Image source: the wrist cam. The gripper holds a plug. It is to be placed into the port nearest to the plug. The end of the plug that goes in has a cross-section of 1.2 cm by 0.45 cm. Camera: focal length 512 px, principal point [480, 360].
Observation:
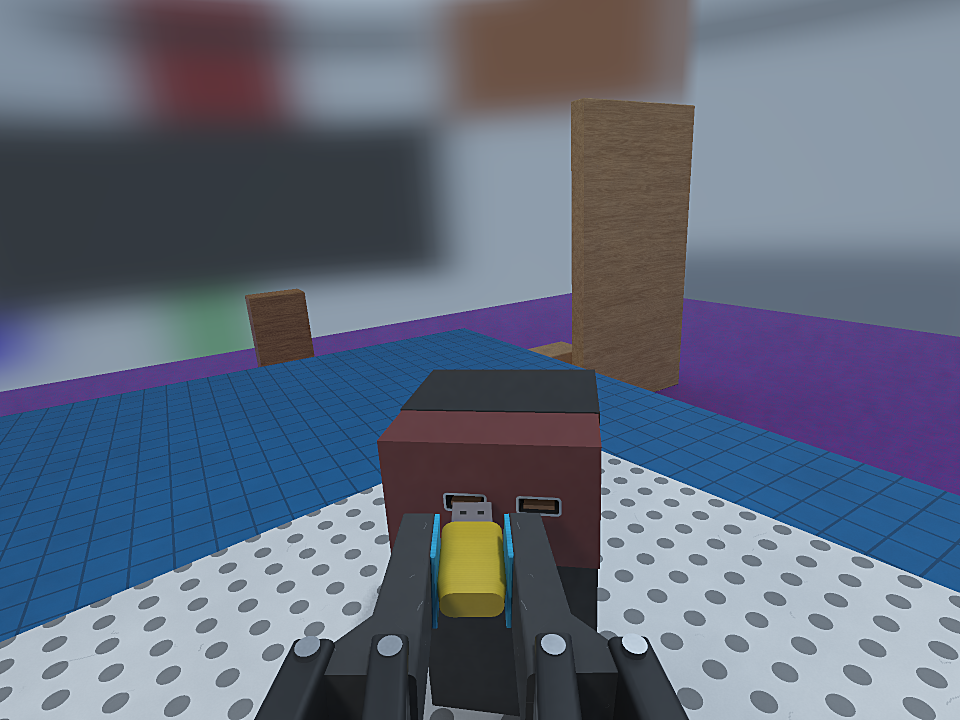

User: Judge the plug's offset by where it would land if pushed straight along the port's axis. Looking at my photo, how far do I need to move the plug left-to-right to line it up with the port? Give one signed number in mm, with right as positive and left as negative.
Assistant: -2.6 mm
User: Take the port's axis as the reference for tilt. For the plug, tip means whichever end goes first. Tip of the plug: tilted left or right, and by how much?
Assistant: Left by 11°
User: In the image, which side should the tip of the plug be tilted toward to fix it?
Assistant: Right
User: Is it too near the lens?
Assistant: Yes
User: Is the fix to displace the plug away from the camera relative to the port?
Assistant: Yes
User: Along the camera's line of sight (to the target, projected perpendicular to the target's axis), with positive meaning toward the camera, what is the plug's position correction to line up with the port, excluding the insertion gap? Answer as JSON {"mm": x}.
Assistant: {"mm": -2.0}
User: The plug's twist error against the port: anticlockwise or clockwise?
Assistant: The twist error is clockwise.
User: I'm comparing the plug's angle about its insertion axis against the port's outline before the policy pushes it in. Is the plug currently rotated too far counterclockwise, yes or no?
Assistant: No.
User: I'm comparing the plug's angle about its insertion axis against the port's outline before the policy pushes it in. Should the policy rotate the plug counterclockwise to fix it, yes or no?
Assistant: Yes.
